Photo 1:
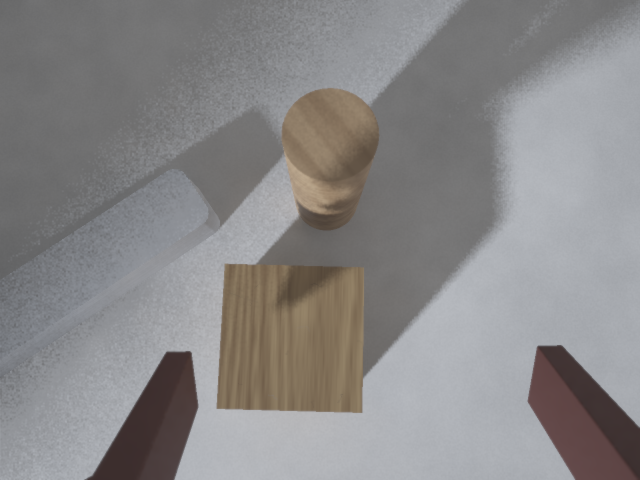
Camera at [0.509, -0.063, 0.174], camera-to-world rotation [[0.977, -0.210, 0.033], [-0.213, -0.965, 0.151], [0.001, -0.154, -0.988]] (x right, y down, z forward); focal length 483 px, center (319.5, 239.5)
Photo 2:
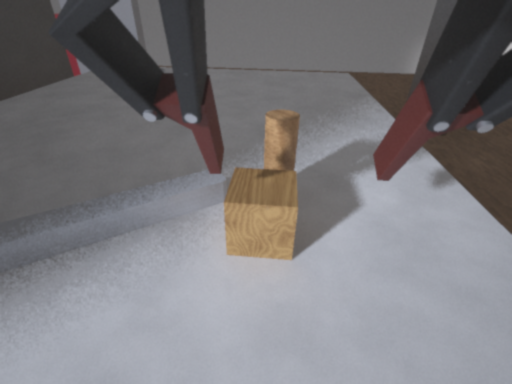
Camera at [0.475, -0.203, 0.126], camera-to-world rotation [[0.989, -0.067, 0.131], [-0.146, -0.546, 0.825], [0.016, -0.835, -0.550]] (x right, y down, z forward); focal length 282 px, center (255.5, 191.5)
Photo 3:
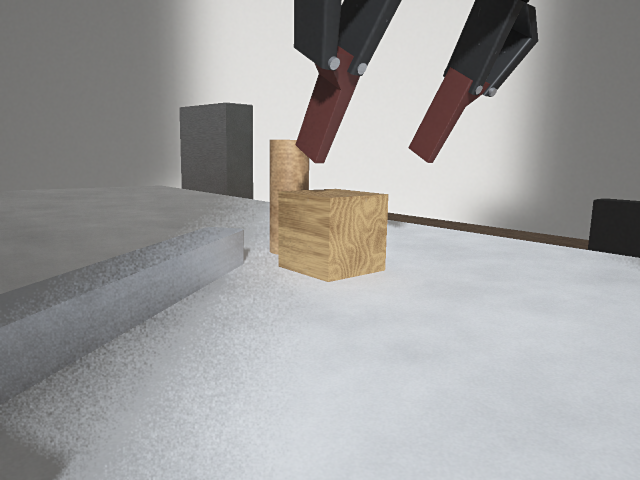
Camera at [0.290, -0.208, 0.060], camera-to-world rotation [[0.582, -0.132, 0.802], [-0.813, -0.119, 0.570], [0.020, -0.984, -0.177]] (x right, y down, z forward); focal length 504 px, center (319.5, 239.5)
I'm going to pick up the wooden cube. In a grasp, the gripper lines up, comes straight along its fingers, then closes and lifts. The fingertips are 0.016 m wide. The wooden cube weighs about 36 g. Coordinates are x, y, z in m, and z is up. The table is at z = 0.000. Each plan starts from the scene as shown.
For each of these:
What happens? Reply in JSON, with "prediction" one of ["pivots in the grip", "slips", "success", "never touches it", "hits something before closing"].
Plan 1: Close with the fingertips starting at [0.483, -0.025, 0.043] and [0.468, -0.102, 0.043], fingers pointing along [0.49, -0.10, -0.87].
{"prediction": "never touches it"}
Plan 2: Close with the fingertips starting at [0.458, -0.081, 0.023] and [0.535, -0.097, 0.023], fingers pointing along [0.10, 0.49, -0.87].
{"prediction": "success"}
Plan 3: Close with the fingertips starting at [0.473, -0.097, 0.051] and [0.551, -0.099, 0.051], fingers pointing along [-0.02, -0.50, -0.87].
{"prediction": "never touches it"}
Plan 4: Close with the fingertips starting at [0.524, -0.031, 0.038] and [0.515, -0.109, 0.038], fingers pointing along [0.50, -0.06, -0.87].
{"prediction": "hits something before closing"}
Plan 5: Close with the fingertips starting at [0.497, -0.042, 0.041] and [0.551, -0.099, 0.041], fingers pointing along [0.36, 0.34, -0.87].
{"prediction": "hits something before closing"}
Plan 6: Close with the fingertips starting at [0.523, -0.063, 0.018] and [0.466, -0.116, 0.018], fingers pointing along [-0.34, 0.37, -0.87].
{"prediction": "hits something before closing"}
